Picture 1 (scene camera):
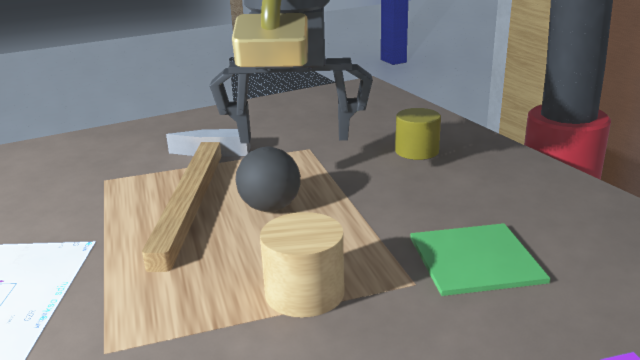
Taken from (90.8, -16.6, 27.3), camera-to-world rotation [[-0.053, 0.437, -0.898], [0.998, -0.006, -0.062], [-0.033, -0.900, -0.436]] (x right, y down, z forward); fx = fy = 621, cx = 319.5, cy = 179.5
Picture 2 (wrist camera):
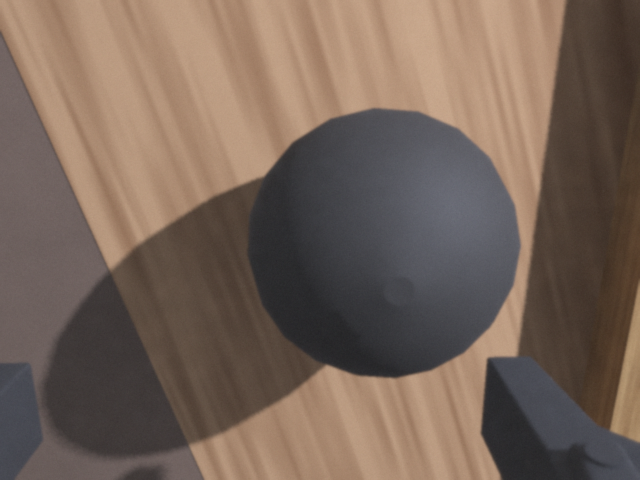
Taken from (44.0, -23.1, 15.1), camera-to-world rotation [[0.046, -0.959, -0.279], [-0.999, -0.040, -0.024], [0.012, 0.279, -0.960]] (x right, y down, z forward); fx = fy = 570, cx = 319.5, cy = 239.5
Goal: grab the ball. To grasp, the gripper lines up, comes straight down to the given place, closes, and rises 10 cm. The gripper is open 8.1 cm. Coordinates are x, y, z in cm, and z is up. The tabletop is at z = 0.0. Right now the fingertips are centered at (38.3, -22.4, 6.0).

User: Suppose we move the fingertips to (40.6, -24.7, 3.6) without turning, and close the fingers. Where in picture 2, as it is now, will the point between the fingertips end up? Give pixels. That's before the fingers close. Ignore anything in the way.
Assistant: (382, 246)

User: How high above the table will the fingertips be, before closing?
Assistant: 3.6 cm

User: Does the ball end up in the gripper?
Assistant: Yes

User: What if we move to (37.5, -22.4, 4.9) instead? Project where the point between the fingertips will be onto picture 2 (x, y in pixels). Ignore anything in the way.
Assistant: (265, 403)

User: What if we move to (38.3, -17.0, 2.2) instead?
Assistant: (51, 307)

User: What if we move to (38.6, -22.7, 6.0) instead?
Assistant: (279, 386)

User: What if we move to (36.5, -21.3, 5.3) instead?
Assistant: (208, 459)

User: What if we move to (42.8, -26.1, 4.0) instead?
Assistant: (464, 145)

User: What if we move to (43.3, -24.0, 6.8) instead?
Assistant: (370, 125)
